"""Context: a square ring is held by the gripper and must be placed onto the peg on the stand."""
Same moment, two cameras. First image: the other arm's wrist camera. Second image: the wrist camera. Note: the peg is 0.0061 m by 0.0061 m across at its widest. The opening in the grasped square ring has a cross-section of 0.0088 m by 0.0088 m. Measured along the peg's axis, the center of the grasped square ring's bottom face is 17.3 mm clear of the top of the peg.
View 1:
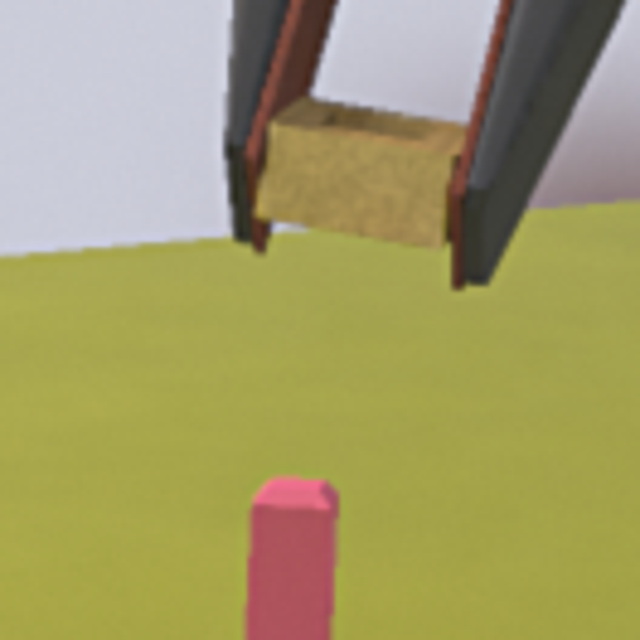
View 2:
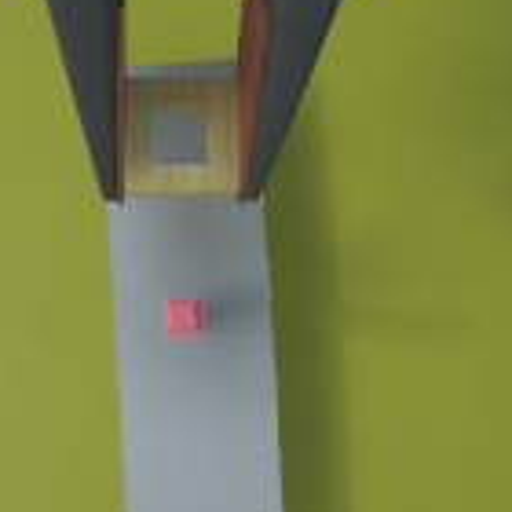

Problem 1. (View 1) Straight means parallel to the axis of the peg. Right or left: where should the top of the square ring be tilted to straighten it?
left
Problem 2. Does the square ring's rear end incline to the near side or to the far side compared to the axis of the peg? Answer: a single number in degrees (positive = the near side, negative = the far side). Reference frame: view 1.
+4
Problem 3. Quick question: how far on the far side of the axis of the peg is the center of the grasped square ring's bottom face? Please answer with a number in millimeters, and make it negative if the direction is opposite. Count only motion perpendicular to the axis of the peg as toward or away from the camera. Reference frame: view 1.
+26.0
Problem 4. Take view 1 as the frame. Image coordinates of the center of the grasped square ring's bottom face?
[364, 218]
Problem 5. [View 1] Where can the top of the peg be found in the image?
[296, 483]
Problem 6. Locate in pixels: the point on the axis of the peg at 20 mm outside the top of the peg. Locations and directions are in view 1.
[309, 224]
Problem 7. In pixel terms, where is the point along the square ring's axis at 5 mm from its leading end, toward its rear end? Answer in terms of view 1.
[373, 160]
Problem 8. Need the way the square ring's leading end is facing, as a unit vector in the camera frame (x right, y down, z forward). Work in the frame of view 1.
[-0.15, 0.99, 0.01]
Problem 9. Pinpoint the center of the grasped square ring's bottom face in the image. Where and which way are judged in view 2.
[178, 141]
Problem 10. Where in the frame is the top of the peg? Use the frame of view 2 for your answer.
[183, 316]
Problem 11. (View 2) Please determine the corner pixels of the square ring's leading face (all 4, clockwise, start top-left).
[123, 87], [231, 87], [233, 195], [124, 195]
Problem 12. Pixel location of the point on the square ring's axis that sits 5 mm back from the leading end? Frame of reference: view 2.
[180, 136]
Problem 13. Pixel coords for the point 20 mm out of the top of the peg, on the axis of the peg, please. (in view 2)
[178, 317]
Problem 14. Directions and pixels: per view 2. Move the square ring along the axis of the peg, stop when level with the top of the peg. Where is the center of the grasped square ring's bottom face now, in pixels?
[182, 159]
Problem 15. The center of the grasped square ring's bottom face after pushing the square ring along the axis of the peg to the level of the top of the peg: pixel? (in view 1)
[354, 421]
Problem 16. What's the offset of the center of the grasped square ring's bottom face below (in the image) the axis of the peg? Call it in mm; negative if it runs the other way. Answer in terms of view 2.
-26.4
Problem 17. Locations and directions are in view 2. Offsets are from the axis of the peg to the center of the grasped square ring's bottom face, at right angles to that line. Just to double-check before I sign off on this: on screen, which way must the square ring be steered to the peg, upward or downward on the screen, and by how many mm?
Downward, 26.4 mm
